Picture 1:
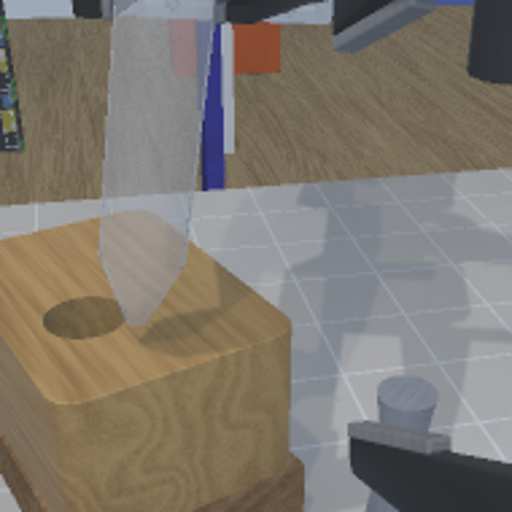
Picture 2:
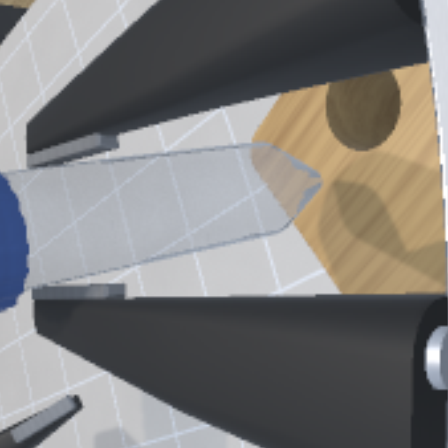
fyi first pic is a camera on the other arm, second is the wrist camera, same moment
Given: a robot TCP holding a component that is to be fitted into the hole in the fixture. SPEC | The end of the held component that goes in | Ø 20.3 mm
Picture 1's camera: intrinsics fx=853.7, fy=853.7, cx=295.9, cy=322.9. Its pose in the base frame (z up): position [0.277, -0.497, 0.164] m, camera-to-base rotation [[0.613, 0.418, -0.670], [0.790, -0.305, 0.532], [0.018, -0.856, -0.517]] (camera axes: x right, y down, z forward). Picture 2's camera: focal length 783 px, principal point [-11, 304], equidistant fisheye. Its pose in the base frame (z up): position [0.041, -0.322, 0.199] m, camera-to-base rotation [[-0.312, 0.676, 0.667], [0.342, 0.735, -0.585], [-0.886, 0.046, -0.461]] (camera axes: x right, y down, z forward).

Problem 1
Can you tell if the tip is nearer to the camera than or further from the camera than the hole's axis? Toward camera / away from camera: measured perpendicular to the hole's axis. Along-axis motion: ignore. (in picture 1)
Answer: nearer
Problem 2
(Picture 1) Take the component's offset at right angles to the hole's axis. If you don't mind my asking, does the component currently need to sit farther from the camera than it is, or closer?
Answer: farther
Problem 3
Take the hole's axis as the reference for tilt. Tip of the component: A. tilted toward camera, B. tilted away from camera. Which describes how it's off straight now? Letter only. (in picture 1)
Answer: B
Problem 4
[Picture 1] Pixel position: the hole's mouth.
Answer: [85, 317]
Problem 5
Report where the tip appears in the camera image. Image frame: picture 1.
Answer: [136, 321]
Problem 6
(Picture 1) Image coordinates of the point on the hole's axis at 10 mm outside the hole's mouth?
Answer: [81, 283]
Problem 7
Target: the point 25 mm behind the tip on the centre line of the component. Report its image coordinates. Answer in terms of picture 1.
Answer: [144, 230]
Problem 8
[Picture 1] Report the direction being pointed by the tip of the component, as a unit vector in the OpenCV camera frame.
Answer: [-0.17, 0.84, 0.52]
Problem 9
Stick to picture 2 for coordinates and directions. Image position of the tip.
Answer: [313, 180]
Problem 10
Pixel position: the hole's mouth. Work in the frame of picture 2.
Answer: [362, 103]
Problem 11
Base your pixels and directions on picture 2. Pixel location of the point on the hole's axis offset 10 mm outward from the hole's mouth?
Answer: [336, 97]
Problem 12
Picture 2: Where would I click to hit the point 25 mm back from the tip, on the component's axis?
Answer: [242, 192]
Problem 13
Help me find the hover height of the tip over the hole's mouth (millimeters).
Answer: 6.7
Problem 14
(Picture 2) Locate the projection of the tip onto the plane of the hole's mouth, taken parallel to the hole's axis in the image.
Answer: [330, 182]
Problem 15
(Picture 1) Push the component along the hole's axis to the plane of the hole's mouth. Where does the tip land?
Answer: [138, 343]
